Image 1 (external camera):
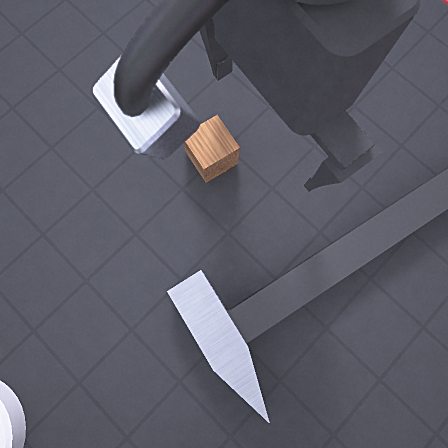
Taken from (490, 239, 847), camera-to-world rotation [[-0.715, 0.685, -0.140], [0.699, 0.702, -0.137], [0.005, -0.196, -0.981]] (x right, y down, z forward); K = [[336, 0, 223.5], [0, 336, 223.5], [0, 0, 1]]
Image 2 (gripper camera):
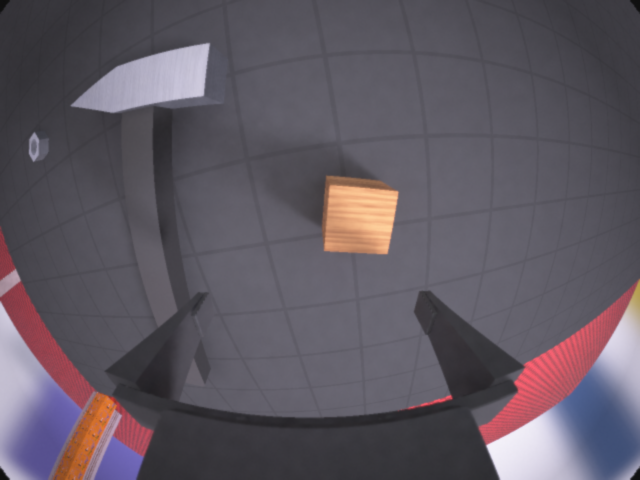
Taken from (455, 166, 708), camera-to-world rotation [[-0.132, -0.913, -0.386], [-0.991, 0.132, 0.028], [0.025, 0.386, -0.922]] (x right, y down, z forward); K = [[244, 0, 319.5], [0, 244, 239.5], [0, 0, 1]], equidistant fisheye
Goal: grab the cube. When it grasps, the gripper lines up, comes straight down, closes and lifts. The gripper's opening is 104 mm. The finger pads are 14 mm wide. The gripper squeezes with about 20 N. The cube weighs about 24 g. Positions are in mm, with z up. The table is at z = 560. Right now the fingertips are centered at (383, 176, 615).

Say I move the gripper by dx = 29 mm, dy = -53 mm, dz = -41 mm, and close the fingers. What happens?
It's held firmly, and lifts cleanly.
